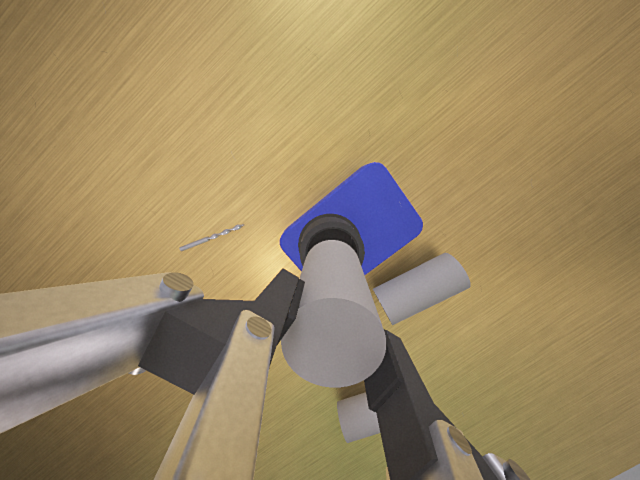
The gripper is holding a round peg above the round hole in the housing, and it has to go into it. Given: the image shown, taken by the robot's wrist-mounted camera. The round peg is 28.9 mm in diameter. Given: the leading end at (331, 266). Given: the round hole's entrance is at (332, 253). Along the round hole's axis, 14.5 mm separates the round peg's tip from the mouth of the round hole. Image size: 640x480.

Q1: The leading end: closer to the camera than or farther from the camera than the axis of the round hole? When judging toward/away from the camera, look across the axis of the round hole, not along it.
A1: farther
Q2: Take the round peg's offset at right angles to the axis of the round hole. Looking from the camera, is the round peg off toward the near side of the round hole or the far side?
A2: Far side
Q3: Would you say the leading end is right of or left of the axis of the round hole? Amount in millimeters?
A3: 2.0 mm left
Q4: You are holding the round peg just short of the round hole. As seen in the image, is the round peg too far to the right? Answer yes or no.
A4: No
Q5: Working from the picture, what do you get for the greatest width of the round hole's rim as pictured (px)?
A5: 50
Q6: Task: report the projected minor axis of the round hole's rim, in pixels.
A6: 47
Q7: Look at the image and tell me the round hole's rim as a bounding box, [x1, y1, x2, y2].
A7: [307, 229, 357, 277]
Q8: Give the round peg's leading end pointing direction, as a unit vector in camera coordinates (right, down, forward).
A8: [0.05, -0.25, 0.97]
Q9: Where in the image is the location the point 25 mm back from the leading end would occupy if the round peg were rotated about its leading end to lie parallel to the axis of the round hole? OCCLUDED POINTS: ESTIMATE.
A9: (337, 287)
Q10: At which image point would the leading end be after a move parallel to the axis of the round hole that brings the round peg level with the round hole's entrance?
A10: (329, 257)
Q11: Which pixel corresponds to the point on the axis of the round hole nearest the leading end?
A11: (334, 262)
